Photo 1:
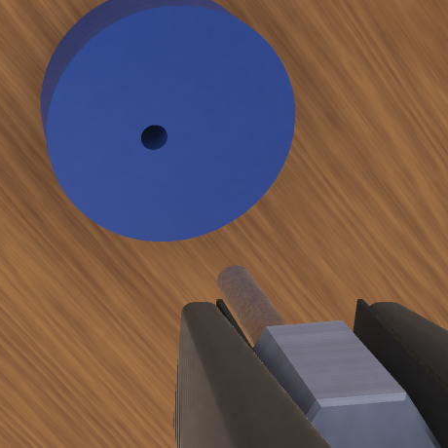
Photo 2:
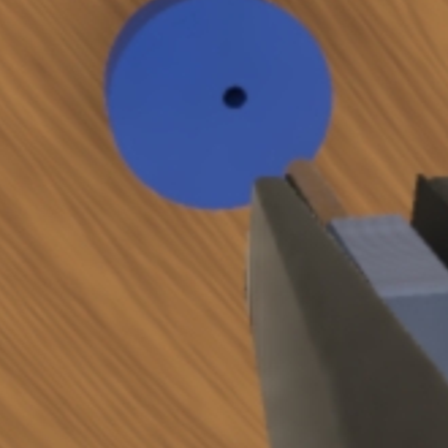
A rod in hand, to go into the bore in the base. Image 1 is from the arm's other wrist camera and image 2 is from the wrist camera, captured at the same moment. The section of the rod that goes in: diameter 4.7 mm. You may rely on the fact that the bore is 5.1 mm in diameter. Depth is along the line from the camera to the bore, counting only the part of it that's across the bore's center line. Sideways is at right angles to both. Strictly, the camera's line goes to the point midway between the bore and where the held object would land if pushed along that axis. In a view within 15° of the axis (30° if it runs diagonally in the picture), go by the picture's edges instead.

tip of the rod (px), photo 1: (233, 281)
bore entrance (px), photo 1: (154, 137)
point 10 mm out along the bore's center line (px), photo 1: (164, 155)
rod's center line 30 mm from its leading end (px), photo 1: (312, 395)
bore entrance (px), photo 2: (234, 97)
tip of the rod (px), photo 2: (300, 172)
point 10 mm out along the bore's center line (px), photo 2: (245, 110)
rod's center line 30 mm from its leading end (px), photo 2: (372, 283)
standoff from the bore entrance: 54 mm
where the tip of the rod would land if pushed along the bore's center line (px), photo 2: (228, 85)
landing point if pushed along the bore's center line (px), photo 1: (160, 150)
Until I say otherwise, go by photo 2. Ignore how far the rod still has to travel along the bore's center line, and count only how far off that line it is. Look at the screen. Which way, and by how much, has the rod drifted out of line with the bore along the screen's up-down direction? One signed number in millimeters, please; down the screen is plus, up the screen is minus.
-3 mm
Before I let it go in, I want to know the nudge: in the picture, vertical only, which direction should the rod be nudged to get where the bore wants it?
Down
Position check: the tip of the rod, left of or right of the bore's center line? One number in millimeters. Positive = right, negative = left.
-1
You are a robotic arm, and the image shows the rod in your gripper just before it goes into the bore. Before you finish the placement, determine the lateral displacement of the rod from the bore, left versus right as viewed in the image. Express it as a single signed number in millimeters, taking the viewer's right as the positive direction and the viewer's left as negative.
-1 mm
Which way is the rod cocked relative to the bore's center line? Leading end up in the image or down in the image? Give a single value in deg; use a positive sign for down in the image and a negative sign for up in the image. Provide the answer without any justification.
-5
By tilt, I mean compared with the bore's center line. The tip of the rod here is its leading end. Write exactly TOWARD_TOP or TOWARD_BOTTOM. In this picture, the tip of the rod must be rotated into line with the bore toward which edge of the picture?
TOWARD_BOTTOM
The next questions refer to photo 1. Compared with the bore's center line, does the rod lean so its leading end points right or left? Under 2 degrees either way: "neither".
left
